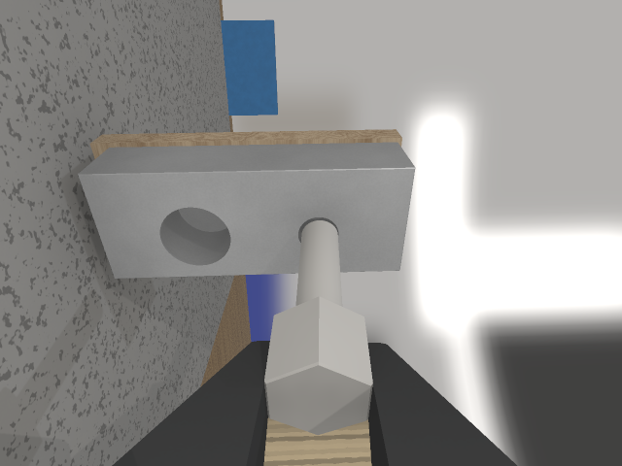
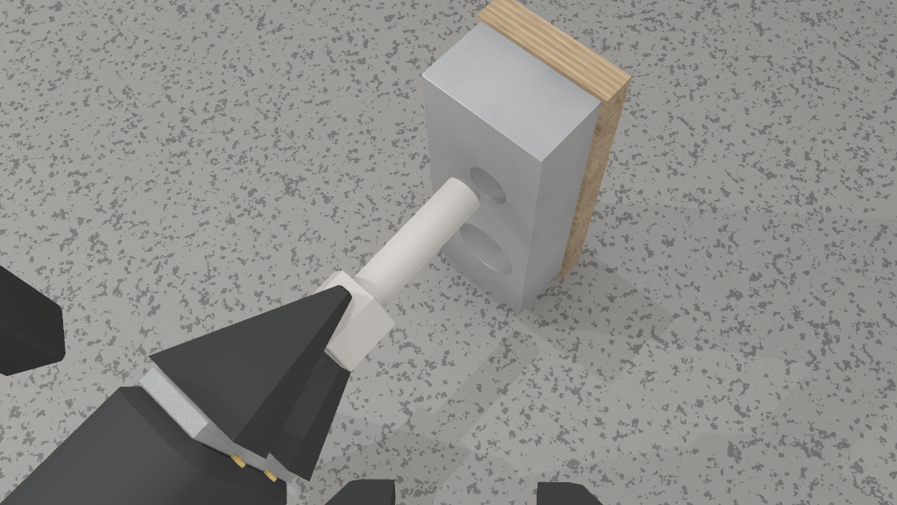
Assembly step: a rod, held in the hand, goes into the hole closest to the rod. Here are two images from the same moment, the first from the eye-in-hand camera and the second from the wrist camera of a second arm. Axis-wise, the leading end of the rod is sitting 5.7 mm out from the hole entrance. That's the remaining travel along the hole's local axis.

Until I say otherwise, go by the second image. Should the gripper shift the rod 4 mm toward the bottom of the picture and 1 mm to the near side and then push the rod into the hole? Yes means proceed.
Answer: No. Tilt the rod's tail end 3.3° to the near side, pivoting on its tip. Then make that move, and slide it straight in.
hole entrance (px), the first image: (318, 234)
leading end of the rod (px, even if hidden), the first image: (319, 233)
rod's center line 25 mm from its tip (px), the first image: (319, 271)
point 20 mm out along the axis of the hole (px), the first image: (321, 262)
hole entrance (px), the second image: (487, 185)
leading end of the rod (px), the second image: (468, 188)
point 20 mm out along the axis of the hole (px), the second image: (450, 222)
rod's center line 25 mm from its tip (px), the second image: (421, 237)
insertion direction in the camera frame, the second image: [0.67, -0.67, 0.31]
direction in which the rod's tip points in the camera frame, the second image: [0.66, -0.71, 0.25]
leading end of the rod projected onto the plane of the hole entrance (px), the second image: (478, 178)
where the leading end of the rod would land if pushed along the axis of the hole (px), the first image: (319, 226)
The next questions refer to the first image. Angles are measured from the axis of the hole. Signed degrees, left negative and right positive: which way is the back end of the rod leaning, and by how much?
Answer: -3.7°
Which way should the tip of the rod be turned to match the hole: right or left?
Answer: Left
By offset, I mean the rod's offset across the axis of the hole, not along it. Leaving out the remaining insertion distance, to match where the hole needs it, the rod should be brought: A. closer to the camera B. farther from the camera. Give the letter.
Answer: B
